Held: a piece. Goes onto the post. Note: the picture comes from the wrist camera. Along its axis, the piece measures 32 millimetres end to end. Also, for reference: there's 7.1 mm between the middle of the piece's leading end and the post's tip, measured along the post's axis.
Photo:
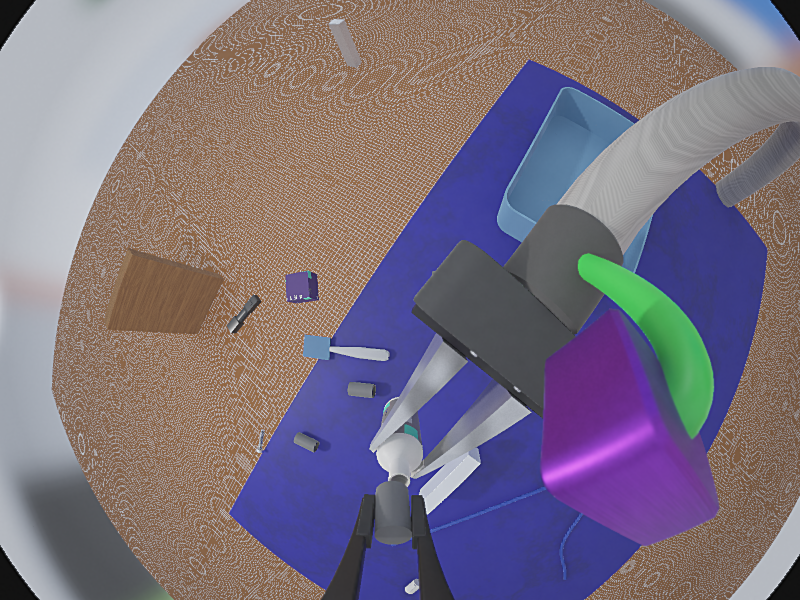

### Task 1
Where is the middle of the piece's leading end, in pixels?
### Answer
[392, 491]
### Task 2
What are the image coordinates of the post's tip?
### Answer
[399, 481]
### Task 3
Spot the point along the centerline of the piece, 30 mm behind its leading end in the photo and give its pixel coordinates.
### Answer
[393, 532]
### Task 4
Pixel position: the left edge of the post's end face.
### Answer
[388, 481]
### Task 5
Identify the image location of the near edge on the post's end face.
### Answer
[399, 473]
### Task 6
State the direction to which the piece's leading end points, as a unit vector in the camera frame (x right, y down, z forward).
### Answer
[-0.05, -0.17, 0.98]
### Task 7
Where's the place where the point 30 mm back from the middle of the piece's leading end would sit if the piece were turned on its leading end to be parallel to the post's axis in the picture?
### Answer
[390, 526]
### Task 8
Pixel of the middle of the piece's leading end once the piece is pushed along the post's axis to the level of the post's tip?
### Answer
[392, 484]
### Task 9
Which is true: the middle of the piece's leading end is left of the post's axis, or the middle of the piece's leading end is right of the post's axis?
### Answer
Left
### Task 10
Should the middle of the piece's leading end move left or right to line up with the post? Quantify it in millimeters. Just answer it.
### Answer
Right, 3.9 mm
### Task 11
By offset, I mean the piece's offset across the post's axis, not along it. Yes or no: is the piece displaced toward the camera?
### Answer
No
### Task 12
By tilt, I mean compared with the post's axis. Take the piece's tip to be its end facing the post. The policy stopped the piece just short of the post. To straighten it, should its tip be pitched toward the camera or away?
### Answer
Its tip should be pitched away from the camera.
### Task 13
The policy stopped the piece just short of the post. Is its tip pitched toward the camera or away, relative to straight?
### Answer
Its tip is pitched toward the camera.
